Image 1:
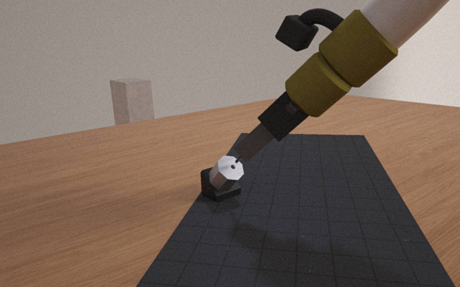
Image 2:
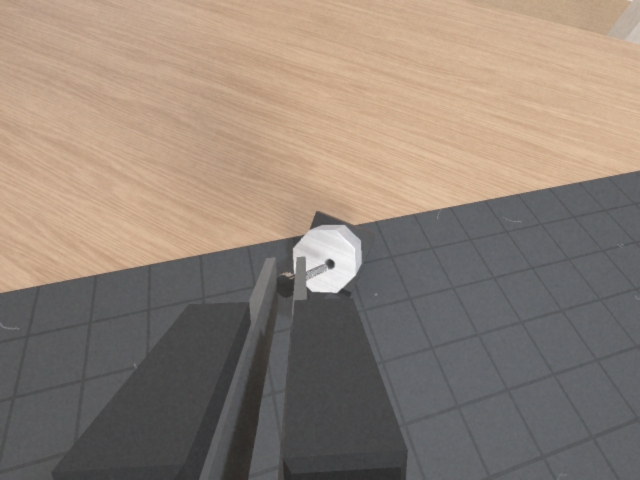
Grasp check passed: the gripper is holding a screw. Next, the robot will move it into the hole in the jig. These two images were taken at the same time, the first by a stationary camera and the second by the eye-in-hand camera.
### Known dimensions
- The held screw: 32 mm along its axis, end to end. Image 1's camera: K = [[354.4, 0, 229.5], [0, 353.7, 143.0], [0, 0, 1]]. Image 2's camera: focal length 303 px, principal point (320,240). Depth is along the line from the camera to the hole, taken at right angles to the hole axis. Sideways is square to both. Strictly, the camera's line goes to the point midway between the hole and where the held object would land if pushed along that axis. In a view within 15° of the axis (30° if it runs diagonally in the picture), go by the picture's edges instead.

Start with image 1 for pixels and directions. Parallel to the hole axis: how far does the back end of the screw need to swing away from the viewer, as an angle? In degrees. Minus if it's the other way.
17.0
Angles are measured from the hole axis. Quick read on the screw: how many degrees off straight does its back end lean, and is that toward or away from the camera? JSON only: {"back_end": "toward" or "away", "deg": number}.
{"back_end": "toward", "deg": 17.0}
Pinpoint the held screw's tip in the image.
(236,161)
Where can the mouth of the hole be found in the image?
(233,166)
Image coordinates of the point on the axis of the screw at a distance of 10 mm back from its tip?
(238,158)
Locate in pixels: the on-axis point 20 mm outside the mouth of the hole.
(240,158)
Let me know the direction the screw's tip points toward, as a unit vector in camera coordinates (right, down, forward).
[-0.25, 0.38, 0.89]
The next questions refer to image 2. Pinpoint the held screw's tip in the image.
(324,267)
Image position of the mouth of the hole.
(329,264)
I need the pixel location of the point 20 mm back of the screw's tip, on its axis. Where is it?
(301,278)
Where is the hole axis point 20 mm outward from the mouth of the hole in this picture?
(320,274)
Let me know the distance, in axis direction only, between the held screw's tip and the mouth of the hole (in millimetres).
10.8
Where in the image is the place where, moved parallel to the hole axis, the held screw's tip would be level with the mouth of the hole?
(329,263)
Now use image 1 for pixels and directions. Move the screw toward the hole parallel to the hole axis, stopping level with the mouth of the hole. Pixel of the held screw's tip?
(232,166)
